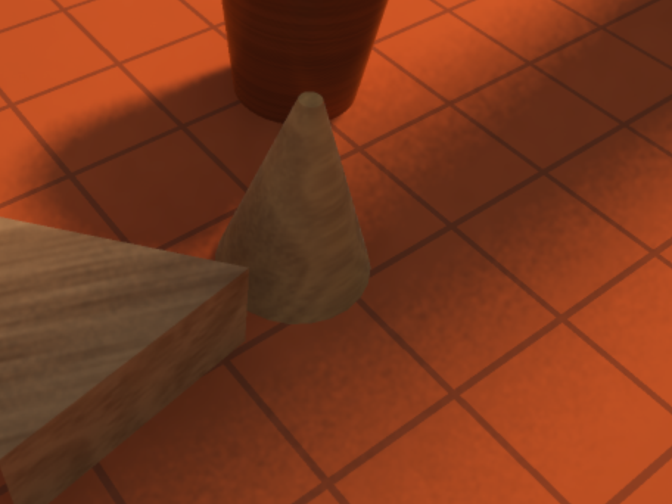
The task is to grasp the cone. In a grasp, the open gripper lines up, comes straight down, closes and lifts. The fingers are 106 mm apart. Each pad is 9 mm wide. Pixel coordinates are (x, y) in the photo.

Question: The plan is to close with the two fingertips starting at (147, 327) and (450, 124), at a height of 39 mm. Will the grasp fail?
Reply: Yes.
